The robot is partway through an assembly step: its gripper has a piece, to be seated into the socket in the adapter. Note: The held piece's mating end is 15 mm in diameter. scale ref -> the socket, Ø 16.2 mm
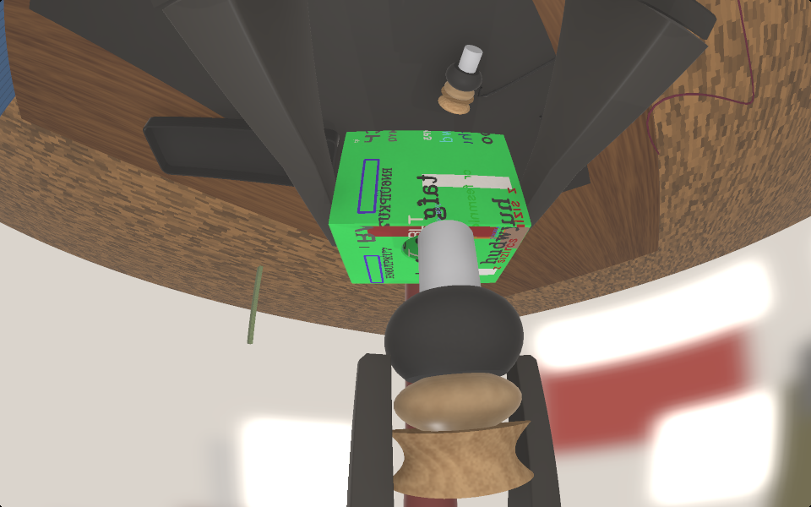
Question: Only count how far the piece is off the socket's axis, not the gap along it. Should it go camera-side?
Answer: No.
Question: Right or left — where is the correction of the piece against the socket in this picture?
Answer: Left
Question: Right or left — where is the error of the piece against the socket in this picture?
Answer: Right
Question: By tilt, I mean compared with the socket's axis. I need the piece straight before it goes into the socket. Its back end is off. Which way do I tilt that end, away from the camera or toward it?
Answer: Away from the camera.
